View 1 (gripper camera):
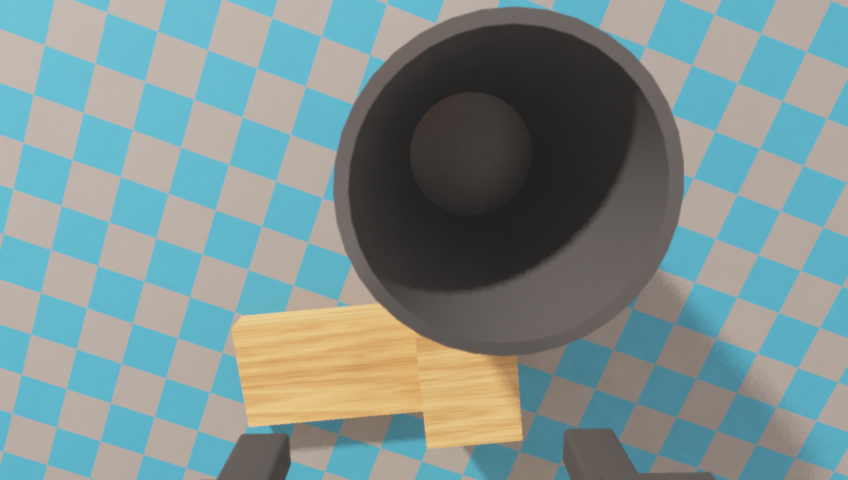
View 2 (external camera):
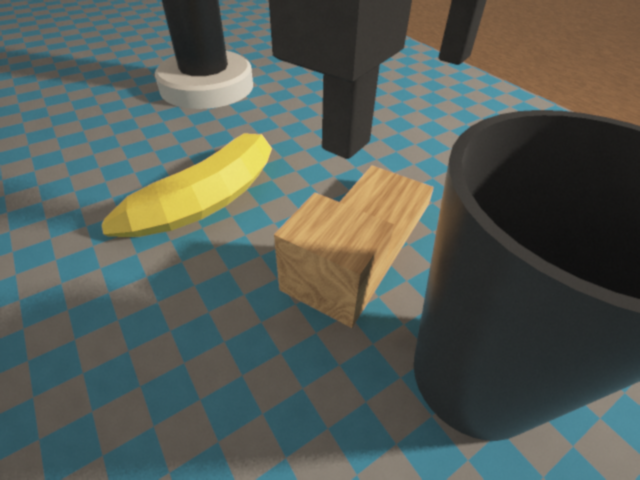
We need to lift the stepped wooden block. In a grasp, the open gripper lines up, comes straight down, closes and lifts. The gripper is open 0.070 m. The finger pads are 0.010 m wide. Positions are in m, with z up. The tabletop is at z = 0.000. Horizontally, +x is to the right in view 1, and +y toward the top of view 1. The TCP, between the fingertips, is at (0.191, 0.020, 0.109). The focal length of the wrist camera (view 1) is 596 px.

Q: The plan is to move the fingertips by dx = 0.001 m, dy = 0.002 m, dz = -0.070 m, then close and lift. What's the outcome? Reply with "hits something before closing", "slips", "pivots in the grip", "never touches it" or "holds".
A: holds

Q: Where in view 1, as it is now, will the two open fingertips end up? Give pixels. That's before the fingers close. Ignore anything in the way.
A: (334, 337) and (522, 334)

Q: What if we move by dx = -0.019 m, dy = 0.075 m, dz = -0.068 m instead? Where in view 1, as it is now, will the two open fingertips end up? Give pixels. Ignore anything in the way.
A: (267, 138) and (472, 135)
